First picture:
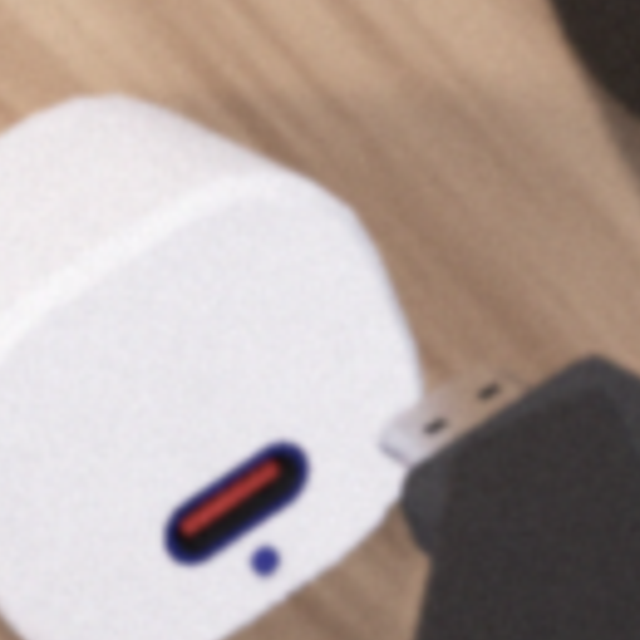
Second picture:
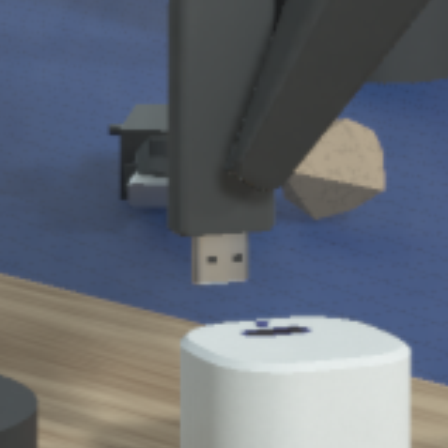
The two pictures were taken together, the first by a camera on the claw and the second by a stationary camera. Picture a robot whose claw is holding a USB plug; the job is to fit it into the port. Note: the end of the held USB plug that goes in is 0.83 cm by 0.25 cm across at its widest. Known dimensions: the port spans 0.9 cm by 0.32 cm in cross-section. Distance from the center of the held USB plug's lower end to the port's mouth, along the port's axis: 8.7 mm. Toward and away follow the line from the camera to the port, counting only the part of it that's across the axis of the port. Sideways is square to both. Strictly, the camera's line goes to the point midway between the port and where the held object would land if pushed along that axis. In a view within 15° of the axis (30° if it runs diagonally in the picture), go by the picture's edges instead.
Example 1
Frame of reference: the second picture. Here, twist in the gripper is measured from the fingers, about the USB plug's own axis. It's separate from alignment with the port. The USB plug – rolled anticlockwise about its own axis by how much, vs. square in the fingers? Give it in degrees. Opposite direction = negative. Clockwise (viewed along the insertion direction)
-13
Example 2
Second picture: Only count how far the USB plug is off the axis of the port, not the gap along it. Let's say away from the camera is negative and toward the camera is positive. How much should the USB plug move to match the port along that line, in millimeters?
-7.8 mm
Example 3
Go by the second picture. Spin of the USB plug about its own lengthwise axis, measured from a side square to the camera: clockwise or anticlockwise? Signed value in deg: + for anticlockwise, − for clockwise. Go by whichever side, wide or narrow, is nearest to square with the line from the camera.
+24
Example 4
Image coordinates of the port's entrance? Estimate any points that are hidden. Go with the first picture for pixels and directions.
(236, 503)
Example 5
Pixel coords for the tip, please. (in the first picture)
(435, 407)
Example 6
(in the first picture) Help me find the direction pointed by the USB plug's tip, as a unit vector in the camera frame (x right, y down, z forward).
[-0.41, -0.32, 0.85]
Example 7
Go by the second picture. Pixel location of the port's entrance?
(276, 331)
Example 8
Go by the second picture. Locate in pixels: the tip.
(220, 281)
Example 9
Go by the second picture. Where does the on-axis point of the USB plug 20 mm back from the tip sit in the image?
(221, 136)
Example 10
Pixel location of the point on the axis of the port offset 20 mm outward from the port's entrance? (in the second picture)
(276, 189)
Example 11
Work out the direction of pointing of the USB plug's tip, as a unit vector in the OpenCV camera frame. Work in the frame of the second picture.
[0.01, 0.99, 0.11]
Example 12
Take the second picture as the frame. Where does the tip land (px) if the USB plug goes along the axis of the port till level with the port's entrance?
(220, 343)
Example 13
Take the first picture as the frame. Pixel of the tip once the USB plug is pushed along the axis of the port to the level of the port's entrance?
(355, 359)
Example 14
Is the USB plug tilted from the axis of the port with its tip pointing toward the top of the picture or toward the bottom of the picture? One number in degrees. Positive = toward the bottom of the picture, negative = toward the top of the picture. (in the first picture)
0
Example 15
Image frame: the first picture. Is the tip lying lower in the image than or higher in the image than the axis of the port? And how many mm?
10.8 mm higher
